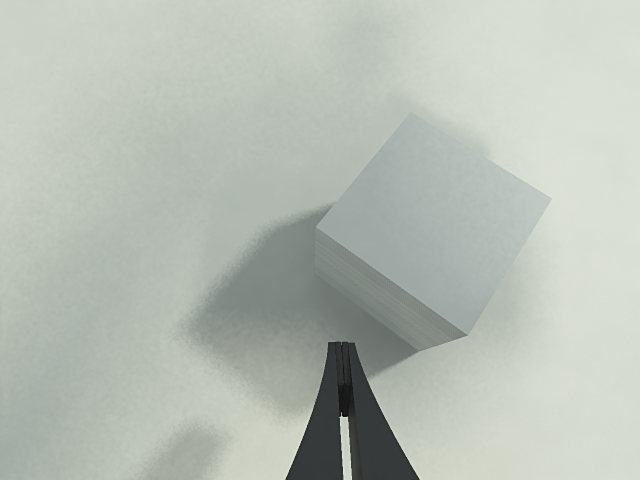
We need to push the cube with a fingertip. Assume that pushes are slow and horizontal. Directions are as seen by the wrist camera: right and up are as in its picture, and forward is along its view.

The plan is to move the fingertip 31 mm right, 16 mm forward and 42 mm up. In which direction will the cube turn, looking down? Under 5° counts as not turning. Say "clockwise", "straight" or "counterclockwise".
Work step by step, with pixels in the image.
The push goes from [340, 357] to [420, 232].
In the image, it goes mostly up.
The center of mass is at [415, 241]. Projected to the push's height, it's at [430, 220].
The push's line passes through the center of mass.
Pushing up, through the center of mass, slides it with almost no turn.
Answer: straight
